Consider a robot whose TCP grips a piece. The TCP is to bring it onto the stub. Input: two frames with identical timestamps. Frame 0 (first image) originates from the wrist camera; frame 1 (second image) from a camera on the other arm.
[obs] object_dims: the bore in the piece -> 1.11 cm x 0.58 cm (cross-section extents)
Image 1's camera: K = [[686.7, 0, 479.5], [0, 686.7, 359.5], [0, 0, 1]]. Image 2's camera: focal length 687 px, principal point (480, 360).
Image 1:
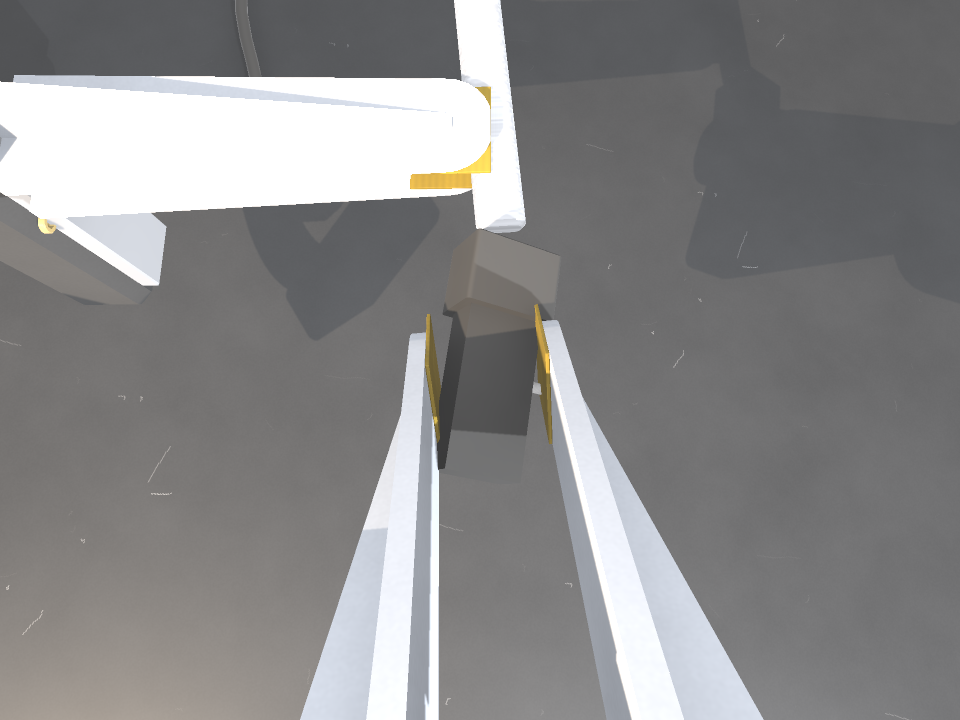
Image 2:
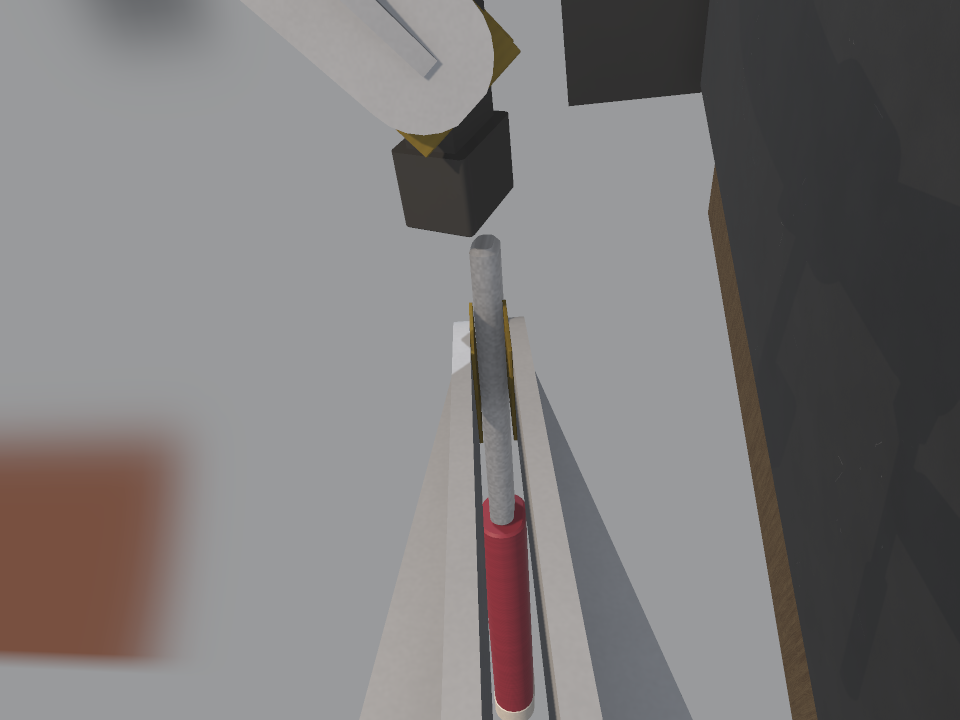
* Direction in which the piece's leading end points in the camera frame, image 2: [0.10, 0.74, 0.67]
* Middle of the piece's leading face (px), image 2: (461, 206)
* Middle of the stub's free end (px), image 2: (484, 241)
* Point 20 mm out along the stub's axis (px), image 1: (510, 318)
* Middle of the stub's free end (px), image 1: (501, 229)
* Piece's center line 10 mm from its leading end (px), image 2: (454, 155)
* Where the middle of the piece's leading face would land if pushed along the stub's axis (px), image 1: (503, 221)
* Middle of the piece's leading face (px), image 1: (506, 252)
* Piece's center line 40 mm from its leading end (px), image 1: (478, 444)
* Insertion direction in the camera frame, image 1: [-0.09, -0.97, 0.24]
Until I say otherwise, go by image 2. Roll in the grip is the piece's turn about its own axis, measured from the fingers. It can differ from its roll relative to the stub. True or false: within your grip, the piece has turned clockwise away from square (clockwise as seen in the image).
True
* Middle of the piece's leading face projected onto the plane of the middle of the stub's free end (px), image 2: (464, 242)
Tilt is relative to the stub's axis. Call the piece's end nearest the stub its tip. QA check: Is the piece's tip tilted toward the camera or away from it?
The tip is tilted 13.4° away from the camera.
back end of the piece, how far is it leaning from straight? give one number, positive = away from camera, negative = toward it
-13.4°
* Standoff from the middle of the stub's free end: 7.0 mm
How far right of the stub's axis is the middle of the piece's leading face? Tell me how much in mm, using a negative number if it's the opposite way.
-3.8
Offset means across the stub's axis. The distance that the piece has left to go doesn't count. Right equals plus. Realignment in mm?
3.8 mm
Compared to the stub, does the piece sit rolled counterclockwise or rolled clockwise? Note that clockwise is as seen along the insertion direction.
Clockwise
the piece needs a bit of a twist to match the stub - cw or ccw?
ccw
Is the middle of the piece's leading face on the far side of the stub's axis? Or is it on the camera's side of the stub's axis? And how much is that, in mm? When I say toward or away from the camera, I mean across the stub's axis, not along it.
Far side, 0.5 mm
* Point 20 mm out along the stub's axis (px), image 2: (477, 132)
